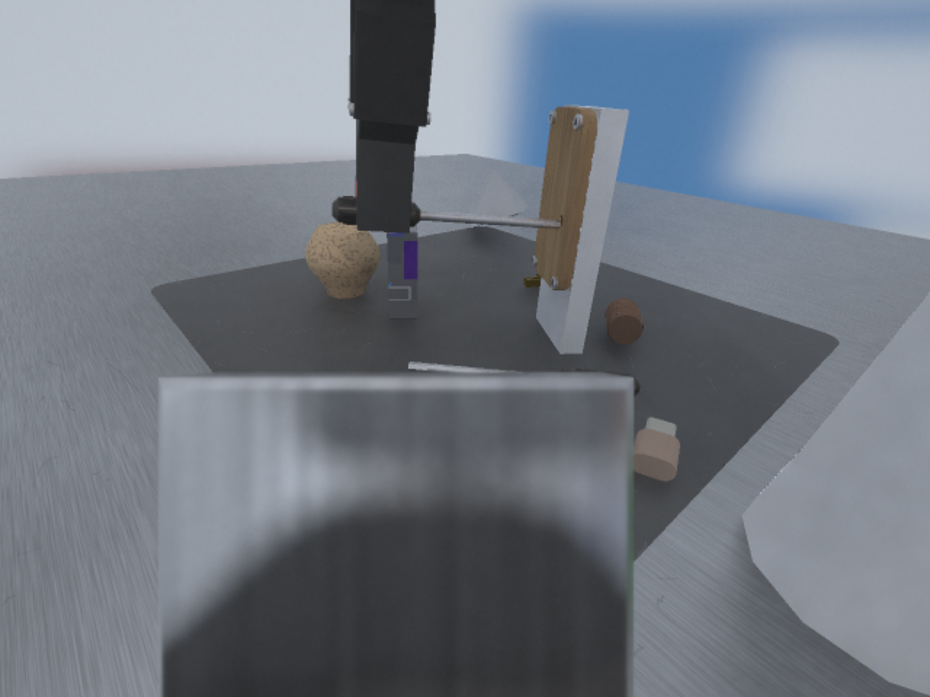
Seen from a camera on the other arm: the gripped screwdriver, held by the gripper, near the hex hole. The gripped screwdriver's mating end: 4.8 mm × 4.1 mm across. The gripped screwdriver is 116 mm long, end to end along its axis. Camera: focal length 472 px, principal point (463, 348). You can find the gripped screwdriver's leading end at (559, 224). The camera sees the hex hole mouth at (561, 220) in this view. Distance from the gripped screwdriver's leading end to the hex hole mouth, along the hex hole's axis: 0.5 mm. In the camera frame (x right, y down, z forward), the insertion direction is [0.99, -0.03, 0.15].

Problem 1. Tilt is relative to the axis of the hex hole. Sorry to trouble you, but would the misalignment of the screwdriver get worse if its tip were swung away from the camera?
Yes

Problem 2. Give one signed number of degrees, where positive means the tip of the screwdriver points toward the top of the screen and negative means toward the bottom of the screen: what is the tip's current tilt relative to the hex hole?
-3

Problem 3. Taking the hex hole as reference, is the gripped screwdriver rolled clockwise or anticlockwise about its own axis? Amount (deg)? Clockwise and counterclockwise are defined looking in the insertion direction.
Can't tell exactly from this view: somewhere between 11° clockwise and 61° anticlockwise. A closer look or another angle would help.

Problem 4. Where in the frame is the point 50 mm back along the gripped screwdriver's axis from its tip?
(468, 218)

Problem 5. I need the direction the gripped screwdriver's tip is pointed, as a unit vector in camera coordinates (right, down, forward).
[0.97, 0.00, 0.24]

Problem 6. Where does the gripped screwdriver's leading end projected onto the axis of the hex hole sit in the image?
(560, 220)

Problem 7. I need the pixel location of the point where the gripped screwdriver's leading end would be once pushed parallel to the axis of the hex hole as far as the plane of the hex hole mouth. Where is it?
(560, 224)

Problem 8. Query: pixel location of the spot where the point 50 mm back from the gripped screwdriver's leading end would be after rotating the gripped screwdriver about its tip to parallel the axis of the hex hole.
(466, 223)

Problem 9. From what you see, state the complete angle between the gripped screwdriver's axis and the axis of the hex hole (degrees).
6°
